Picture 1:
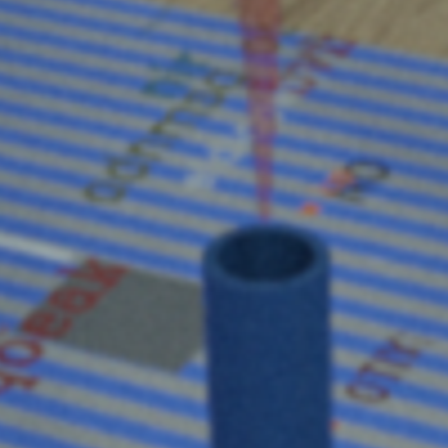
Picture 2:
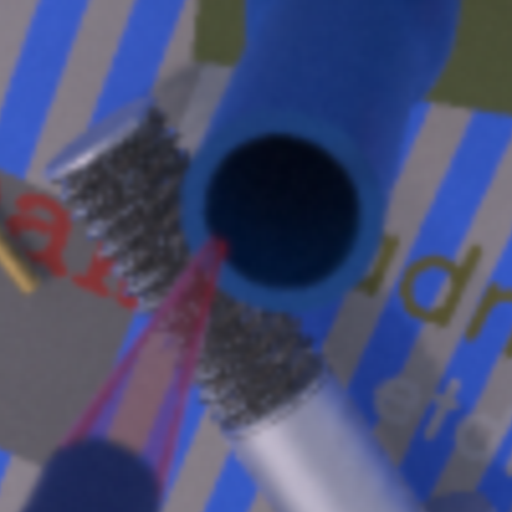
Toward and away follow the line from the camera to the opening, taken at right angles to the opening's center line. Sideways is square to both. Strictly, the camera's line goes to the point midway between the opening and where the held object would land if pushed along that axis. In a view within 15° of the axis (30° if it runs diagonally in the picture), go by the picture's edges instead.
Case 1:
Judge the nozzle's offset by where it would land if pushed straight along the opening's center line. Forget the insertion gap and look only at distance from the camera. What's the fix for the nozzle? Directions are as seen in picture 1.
Move it away from the camera.
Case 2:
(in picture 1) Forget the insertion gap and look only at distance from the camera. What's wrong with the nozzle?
Too close to the camera.
